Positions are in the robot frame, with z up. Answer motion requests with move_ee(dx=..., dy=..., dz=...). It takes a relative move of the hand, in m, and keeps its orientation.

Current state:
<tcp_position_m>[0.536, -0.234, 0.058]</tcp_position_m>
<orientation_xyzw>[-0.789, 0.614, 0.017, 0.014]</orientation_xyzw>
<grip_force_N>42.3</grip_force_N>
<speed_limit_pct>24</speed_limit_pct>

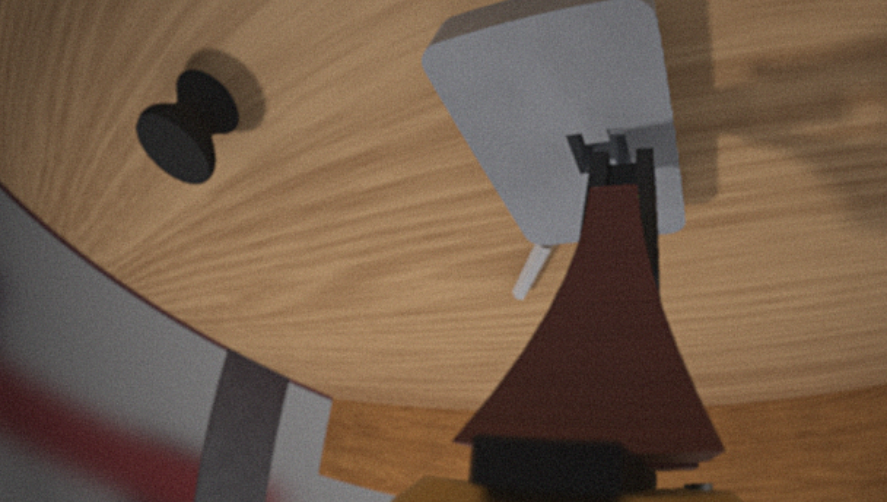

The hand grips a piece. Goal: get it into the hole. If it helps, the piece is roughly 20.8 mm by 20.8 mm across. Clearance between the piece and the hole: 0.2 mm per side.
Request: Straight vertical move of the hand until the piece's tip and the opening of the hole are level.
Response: move_ee(dx=0.000, dy=0.000, dz=-0.013)
